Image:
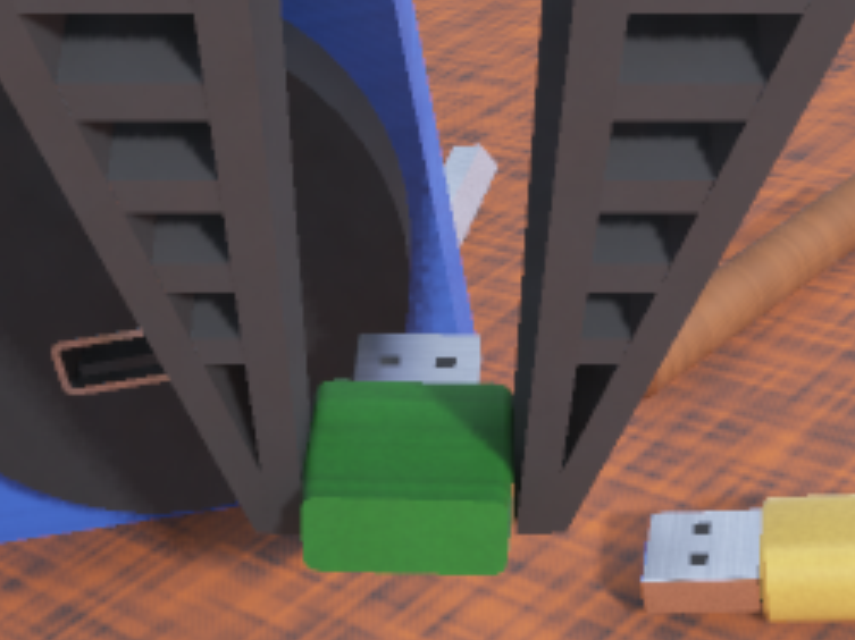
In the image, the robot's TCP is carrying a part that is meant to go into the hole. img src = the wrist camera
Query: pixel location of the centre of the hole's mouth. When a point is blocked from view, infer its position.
[120, 360]
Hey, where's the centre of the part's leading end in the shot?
[420, 352]
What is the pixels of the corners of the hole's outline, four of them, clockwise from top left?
[58, 349], [170, 331], [182, 371], [71, 389]
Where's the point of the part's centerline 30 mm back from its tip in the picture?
[405, 527]
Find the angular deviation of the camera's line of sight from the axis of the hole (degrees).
30 deg
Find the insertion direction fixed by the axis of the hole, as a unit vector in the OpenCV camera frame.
[0.00, -0.53, 0.85]
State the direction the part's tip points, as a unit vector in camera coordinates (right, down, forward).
[0.05, -0.54, 0.84]
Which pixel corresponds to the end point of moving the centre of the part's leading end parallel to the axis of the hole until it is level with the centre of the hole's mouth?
[419, 283]
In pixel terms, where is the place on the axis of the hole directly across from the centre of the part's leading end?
[99, 433]
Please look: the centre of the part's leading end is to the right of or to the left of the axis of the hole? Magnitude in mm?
right, 30.3 mm
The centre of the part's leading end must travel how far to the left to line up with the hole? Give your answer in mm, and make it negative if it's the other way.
30.3
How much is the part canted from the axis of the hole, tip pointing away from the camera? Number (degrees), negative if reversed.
-1
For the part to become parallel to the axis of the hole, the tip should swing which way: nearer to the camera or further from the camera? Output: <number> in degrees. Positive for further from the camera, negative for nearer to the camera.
1
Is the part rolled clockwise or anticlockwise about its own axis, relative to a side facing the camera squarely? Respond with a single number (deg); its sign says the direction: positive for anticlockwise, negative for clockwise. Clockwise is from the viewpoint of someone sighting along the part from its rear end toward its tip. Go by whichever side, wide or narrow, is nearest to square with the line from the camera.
4
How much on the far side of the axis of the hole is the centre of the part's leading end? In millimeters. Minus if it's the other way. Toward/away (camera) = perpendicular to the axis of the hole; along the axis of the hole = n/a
-14.6
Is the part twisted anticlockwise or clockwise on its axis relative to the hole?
clockwise
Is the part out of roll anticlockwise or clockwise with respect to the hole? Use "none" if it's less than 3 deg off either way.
clockwise
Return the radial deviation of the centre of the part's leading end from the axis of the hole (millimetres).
33.6 mm
